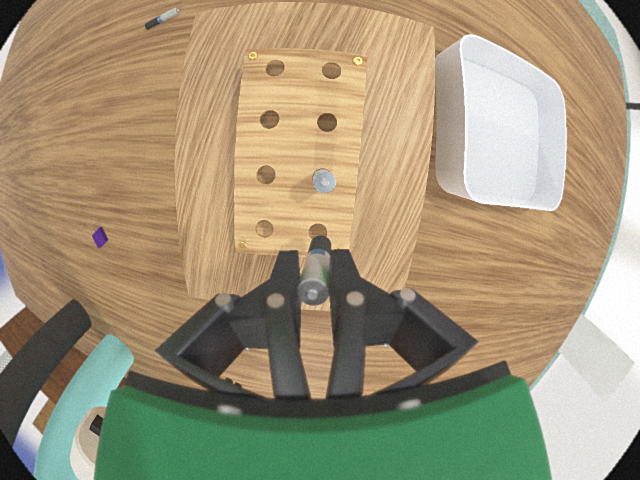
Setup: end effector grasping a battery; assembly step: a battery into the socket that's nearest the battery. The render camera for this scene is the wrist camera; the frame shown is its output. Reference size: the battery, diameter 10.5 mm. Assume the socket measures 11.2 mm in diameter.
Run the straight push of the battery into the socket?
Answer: Not yet. Swing the battery's back end 5° right, pivoting on its tip. Move the battery 1.0 mm left and 0.9 mm to the far side. Then push it straight in.
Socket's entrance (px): [317, 232]
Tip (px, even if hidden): [320, 245]
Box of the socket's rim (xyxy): [308, 223, 327, 241]
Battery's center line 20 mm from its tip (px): [318, 262]
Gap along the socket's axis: 23.7 mm
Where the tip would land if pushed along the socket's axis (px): [319, 230]
